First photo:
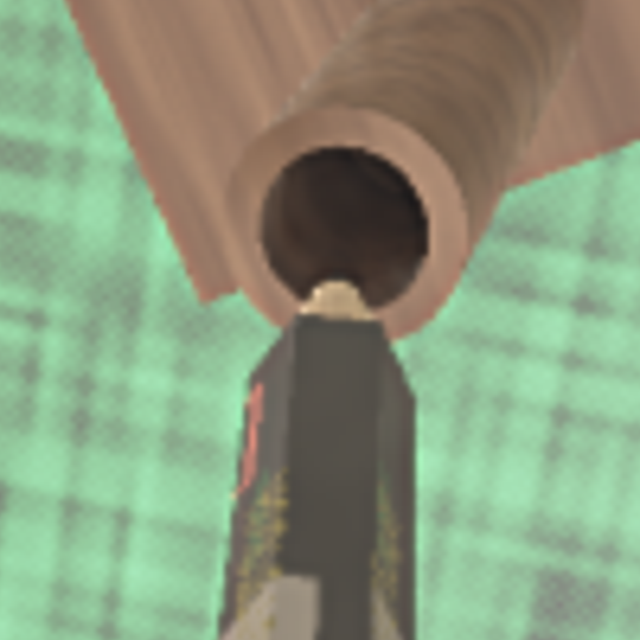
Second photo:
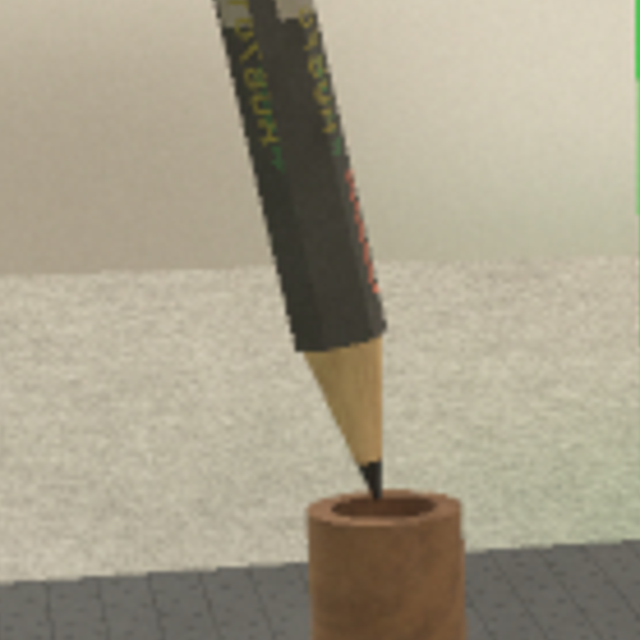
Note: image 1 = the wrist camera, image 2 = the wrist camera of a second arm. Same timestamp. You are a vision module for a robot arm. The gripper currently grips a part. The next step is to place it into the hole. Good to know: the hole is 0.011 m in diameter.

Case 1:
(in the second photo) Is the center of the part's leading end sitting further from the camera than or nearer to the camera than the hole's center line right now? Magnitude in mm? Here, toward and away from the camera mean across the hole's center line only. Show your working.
The second photo: leading end at [378, 498], hole at [385, 507]
The first photo: leading end at [337, 278], hole at [343, 231]
Let g be the gap along the axis, d the offset away from the second photo's camera, and s the offset to the right in the second photo
s ≈ -0.7 mm
In the second photo it looks 0.9 mm out along the axis: 0.97 g + 0.23 d = 0.9
In the first photo it looks 2.7 mm out along the axis: 0.32 g + 0.92 d + 0.21 s = 2.7
Solving: g = 0.2 mm, d = 3.0 mm
Answer: Further, 3.0 mm
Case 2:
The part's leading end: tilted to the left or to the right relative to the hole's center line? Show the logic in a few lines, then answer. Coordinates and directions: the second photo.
Leading end at [378, 498]
50 mm back along its center line: [271, 33]
If it were straight, that would be at [360, 26]
The difference has a component of 89.7 px to the left
At about 10.21 px/mm, that's 89.7 / 10.21 = 8.8 mm
Its tail end leans asin(8.8 / 50) = 10° that way, so its leading end points to the right
Answer: Right
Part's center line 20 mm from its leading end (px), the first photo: [330, 402]
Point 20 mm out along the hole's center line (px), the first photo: [281, 324]
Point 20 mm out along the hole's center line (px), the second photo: [378, 320]
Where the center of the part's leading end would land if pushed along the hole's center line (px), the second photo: [378, 500]
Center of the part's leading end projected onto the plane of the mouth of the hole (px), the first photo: [338, 276]
